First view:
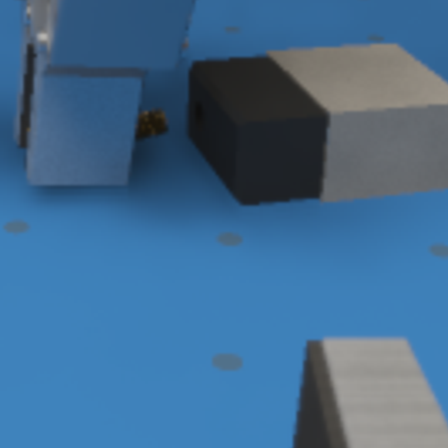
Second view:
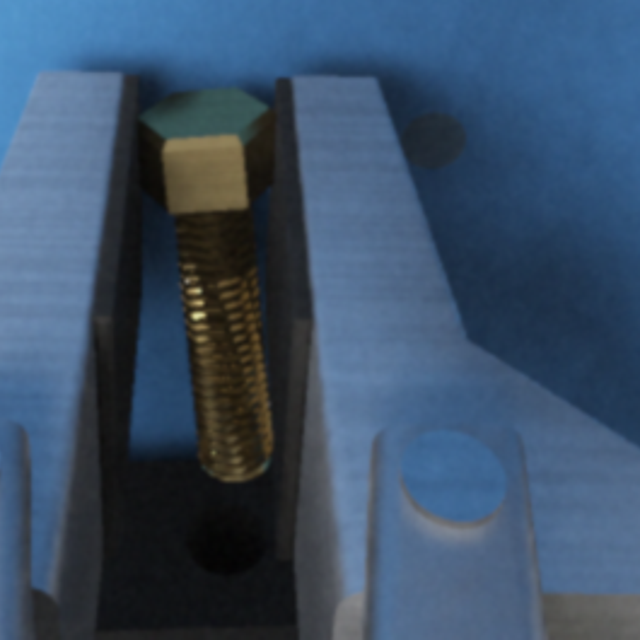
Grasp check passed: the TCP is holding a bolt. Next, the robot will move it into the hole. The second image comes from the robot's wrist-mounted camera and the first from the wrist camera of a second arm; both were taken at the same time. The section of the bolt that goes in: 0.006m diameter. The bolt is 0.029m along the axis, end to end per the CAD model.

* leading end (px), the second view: x=236, y=455
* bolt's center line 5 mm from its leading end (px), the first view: x=141, y=126
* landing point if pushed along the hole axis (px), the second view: x=238, y=528
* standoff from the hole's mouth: 7.8 mm
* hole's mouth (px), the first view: x=199, y=116
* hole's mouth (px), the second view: x=227, y=538
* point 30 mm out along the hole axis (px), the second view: x=216, y=227
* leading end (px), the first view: x=163, y=121
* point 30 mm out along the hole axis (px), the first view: x=62, y=128
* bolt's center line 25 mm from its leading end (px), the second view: x=208, y=165
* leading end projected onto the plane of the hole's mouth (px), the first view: x=197, y=118
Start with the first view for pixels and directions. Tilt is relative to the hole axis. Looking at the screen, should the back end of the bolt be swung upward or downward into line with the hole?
upward
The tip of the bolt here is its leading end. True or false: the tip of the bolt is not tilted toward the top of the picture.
False
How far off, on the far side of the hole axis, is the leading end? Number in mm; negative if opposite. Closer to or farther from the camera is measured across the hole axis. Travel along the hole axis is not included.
1.2
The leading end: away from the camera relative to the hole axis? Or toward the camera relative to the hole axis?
away
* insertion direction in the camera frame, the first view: [0.97, -0.10, 0.23]
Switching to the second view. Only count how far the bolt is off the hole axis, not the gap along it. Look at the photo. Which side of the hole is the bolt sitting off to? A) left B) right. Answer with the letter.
B
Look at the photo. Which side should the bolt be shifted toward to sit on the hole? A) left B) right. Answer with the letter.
A
